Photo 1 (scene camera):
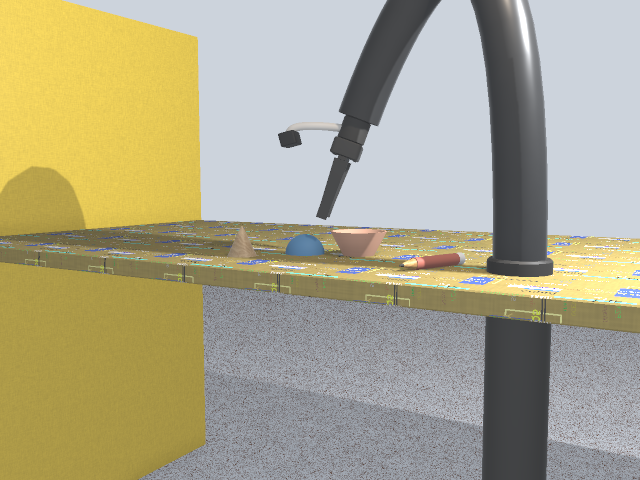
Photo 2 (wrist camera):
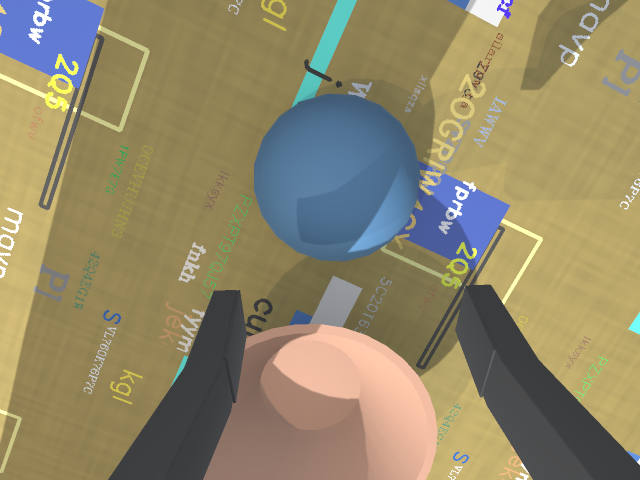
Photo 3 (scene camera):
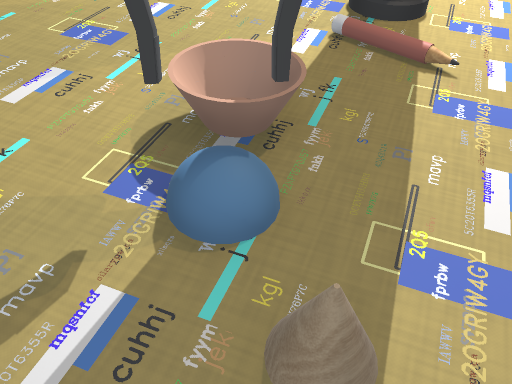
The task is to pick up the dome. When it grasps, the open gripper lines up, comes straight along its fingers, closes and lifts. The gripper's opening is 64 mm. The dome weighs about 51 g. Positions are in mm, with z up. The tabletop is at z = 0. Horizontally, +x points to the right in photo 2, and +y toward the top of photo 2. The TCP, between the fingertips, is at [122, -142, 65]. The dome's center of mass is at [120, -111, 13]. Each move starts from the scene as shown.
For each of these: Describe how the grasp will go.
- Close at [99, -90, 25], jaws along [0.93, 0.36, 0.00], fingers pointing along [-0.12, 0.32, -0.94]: A finger catches its edge, and pushes it aside.
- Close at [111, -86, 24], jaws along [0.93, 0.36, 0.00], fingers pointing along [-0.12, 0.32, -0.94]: It slips out of the fingers as they lift.
